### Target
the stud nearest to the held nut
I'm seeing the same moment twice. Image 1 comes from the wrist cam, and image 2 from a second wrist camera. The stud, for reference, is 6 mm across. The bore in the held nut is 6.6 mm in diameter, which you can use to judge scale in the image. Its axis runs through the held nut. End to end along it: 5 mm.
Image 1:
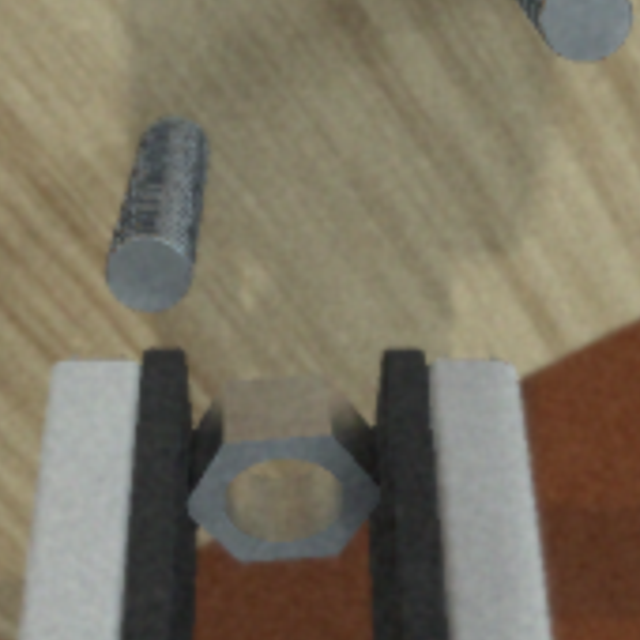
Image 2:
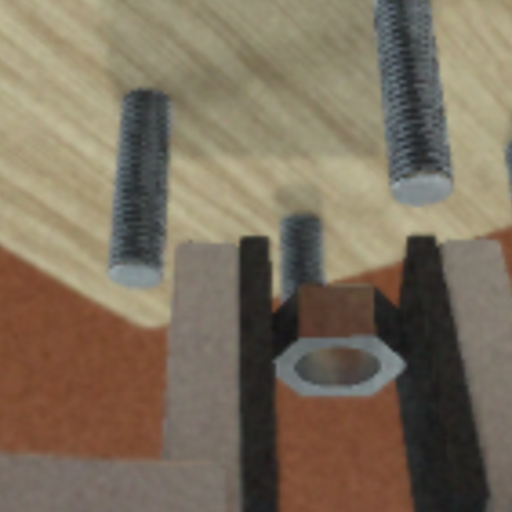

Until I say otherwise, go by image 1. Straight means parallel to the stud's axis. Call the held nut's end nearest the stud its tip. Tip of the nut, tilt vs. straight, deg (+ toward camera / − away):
8°

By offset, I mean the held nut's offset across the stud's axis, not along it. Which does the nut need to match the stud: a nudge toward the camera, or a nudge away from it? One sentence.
It needs a nudge toward the camera.

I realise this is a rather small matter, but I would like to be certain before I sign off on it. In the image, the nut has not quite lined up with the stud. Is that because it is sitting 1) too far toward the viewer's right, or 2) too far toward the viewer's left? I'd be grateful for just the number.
1

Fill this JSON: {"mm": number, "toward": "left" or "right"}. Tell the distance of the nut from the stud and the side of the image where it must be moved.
{"mm": 9.0, "toward": "left"}
